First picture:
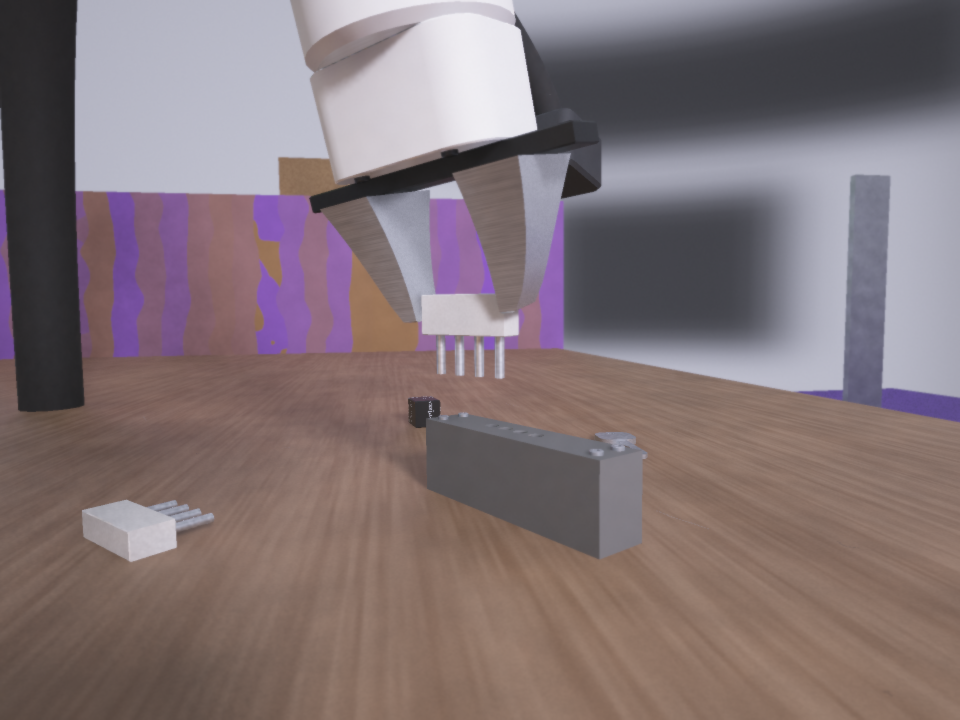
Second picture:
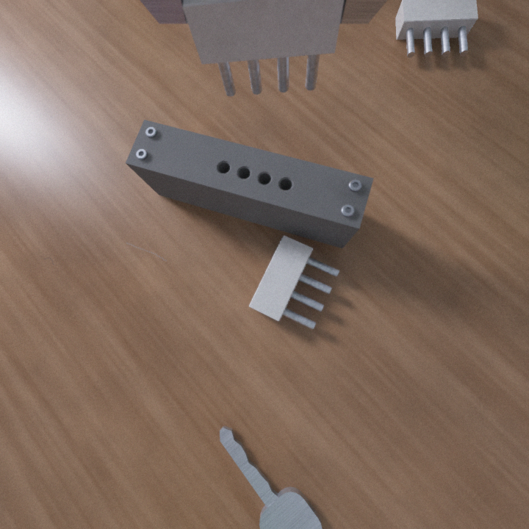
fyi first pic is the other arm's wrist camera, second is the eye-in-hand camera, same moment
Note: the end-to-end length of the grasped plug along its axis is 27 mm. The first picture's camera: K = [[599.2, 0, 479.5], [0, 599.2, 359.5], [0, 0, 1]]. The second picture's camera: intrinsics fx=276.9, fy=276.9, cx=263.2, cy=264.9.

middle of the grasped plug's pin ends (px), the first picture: [469, 375]
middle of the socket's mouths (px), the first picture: [512, 430]
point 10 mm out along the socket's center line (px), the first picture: [512, 402]
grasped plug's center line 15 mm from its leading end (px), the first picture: [469, 331]
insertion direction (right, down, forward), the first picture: [0.01, 1.00, 0.08]
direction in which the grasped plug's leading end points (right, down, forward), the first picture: [0.01, 1.00, 0.09]
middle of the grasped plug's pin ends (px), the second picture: [270, 89]
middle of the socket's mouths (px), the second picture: [254, 175]
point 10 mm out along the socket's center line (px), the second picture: [251, 160]
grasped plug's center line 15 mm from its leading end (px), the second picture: [266, 39]
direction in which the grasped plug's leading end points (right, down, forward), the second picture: [0.09, 0.19, 0.98]
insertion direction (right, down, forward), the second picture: [0.08, 0.18, 0.98]
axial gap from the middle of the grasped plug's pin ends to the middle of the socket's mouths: 0.021 m
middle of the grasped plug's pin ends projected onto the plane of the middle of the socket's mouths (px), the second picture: [273, 133]
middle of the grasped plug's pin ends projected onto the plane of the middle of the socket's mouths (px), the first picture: [470, 436]

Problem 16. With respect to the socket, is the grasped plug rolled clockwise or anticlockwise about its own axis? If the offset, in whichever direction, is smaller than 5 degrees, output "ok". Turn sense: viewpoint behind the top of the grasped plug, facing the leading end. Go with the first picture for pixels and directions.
anticlockwise

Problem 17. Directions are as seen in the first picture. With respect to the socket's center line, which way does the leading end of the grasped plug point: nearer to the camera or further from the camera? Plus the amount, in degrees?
1 degree further

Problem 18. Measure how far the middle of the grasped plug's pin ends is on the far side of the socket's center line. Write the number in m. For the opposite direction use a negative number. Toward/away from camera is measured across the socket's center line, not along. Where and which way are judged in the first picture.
-0.010

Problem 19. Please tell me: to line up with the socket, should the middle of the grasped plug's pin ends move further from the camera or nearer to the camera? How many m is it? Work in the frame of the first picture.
0.010 m further
